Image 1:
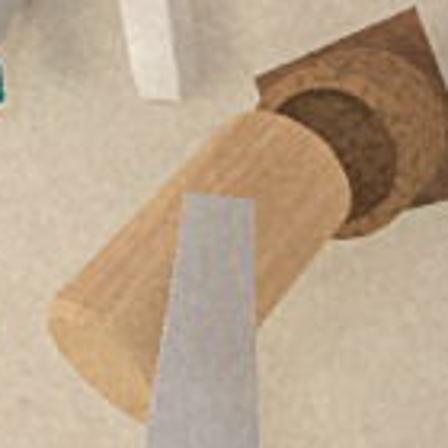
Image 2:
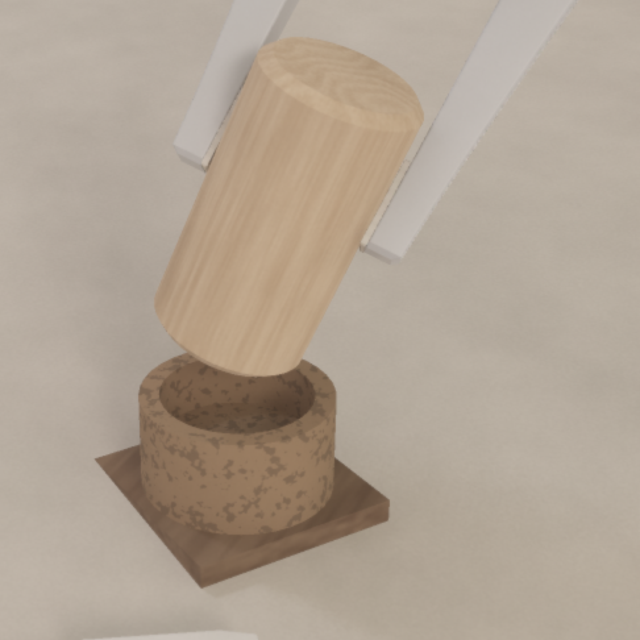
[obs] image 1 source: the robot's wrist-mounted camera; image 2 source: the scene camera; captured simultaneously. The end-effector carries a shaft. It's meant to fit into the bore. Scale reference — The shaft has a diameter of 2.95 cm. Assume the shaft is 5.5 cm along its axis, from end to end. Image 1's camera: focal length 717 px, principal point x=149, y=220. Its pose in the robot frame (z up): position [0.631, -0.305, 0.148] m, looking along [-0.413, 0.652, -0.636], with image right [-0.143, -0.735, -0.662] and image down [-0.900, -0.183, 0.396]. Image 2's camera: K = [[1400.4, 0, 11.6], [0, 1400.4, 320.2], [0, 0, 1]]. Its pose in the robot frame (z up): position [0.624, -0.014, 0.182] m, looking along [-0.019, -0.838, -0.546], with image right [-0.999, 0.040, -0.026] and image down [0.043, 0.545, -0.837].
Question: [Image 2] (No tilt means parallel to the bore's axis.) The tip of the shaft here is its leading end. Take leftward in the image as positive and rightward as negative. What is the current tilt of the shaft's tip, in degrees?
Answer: 21.4°

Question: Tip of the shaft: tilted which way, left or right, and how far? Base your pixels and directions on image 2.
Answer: 21.4° to the left

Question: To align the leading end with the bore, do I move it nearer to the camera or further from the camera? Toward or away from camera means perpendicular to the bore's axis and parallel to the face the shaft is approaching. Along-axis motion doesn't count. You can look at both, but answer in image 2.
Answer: further

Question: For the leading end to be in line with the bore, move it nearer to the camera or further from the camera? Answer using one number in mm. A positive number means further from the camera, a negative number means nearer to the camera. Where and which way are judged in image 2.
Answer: +2

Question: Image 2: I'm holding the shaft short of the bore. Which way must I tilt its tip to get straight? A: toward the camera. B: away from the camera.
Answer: A

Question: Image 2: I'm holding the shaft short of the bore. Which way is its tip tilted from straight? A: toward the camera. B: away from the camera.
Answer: B

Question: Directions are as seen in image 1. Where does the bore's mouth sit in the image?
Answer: x=326, y=157

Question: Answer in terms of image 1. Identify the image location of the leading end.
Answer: x=287, y=167

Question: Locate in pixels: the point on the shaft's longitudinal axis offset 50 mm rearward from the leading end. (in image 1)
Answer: x=124, y=351

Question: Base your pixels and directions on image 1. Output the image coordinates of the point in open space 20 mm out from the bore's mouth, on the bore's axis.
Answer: x=282, y=190

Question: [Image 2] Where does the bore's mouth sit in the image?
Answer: x=236, y=392

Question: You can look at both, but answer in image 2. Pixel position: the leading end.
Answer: x=224, y=332

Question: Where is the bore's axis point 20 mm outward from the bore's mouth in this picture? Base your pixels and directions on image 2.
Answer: x=236, y=300

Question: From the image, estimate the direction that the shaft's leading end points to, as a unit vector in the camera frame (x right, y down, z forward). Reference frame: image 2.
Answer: [-0.28, 0.78, 0.55]

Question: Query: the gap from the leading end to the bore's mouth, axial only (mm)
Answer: 14 mm

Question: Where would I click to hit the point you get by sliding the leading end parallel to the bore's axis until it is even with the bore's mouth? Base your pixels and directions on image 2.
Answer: x=225, y=398

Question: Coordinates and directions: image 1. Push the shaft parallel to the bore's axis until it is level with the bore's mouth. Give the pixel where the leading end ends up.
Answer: x=317, y=145

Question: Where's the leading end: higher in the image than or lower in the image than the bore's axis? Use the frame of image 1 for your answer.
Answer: higher

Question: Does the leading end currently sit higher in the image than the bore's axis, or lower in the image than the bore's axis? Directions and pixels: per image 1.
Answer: higher

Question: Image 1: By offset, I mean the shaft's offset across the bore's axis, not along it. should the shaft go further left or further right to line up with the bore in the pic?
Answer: further right
